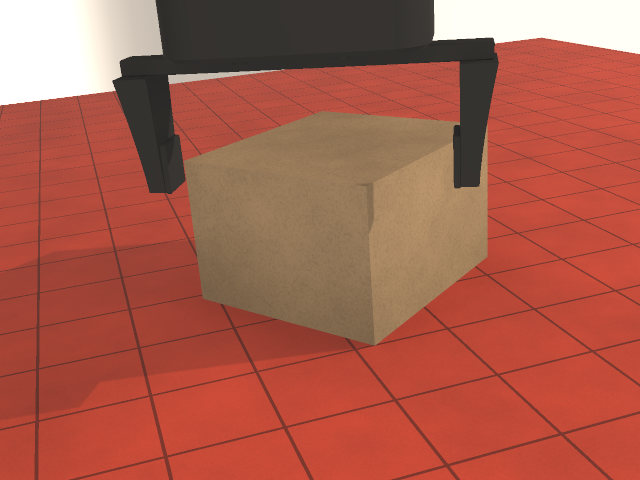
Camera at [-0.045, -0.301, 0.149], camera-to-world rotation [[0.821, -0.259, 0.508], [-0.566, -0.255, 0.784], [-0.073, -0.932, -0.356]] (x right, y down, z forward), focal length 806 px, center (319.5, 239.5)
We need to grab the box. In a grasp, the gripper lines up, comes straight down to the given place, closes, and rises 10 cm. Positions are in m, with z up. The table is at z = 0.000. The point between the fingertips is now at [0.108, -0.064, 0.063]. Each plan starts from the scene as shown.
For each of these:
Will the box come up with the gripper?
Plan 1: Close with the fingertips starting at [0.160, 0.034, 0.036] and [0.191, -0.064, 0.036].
Yes.
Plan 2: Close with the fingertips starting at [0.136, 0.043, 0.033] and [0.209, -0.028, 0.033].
No.
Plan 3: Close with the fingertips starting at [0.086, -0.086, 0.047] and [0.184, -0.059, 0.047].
No.
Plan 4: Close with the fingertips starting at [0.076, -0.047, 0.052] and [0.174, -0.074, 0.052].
No.
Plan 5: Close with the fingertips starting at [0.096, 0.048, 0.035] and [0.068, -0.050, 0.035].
No.
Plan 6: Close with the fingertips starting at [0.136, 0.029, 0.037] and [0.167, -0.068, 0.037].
Yes.
